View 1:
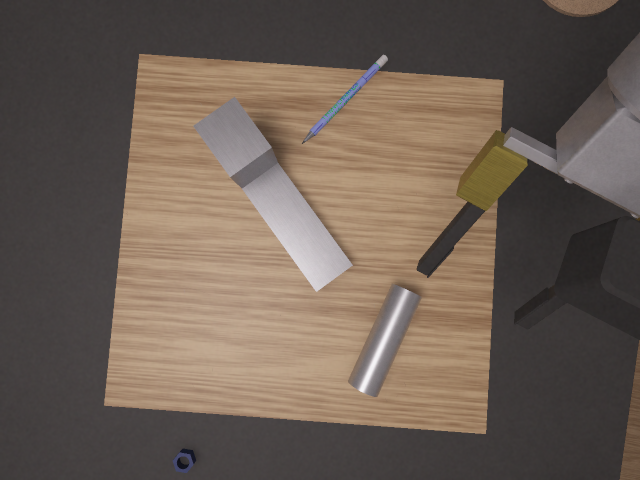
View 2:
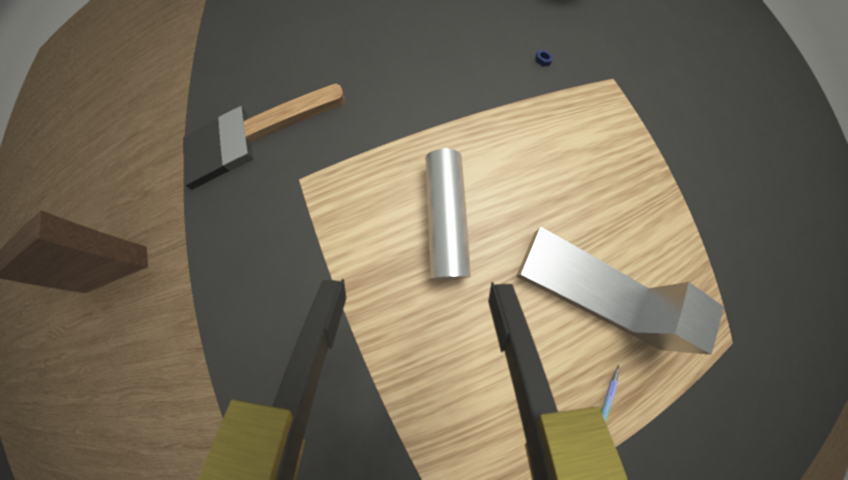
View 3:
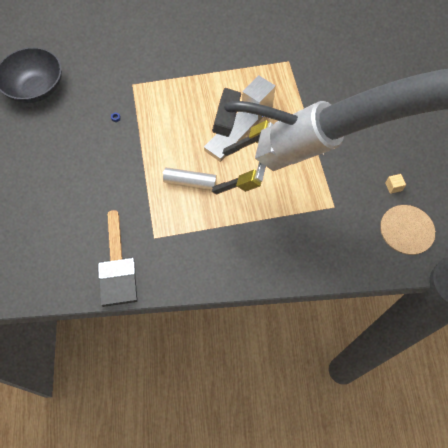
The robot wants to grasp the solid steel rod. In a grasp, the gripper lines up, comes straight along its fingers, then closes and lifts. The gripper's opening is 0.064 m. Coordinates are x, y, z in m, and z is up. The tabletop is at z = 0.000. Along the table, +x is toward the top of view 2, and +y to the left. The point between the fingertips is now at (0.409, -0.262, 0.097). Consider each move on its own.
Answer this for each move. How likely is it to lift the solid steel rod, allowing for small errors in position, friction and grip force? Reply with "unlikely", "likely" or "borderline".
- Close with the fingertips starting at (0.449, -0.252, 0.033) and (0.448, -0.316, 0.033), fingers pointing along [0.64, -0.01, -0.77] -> unlikely
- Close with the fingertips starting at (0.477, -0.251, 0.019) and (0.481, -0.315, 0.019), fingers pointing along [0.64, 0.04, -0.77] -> likely
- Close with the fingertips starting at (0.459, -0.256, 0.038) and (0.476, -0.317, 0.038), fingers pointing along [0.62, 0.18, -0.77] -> unlikely
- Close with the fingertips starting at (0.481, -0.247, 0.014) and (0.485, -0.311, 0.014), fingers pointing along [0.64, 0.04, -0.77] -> likely
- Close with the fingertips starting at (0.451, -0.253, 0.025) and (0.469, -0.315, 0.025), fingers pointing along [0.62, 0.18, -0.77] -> borderline
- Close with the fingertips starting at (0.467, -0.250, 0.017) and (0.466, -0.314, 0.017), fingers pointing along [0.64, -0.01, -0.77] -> likely
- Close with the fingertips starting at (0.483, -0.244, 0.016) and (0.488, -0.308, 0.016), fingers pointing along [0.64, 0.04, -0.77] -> likely
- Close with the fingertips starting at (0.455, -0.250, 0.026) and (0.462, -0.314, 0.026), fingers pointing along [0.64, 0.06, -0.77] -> unlikely
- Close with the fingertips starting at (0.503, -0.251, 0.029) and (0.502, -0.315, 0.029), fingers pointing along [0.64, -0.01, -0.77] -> unlikely
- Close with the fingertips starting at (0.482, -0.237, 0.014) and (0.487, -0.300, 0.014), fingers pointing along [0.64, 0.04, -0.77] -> likely
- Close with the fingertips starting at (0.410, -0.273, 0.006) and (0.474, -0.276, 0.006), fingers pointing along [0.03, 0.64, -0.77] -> unlikely
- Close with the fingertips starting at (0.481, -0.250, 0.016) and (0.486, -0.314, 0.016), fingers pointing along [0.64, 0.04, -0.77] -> likely
